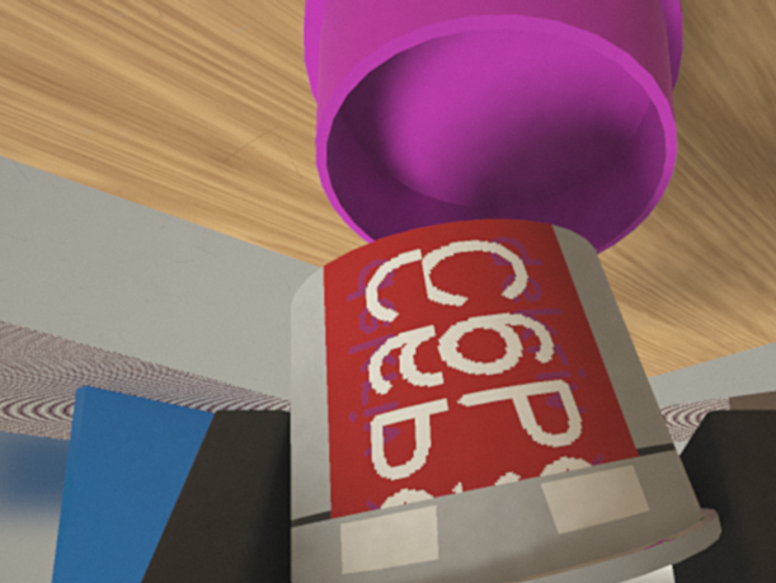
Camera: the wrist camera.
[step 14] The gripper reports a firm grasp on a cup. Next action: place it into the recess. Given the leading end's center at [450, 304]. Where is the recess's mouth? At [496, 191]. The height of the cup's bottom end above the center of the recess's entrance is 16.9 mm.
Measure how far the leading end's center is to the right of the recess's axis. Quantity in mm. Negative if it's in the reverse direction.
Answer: -7
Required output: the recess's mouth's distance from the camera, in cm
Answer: 8.0 cm
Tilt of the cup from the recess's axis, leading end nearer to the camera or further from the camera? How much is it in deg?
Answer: 5 deg nearer
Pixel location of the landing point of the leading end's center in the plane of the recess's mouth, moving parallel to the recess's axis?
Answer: [449, 194]
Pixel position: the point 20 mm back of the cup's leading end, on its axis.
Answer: [478, 445]
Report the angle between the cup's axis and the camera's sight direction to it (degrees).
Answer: 69
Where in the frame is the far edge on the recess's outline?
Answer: [492, 275]
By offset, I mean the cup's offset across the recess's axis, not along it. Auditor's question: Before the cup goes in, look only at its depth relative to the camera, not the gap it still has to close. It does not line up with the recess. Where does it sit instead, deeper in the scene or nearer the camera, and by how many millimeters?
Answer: Deeper in the scene, 1 mm
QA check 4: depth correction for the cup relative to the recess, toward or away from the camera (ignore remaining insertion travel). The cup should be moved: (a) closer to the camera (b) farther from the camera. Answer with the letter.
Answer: a
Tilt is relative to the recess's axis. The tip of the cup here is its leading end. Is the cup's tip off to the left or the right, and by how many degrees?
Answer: The left, 10°
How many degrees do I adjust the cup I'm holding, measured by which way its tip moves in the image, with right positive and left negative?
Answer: 10°
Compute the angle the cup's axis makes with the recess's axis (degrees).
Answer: 12
